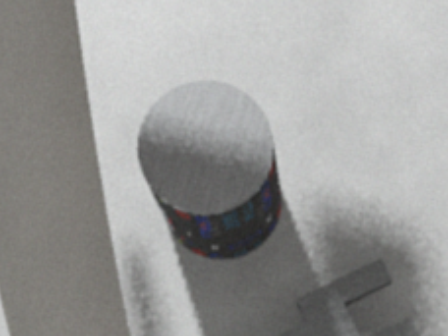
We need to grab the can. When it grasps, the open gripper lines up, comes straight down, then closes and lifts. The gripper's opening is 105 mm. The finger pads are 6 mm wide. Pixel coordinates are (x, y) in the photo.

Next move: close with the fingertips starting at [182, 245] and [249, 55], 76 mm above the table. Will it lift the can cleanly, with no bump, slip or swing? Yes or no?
Yes
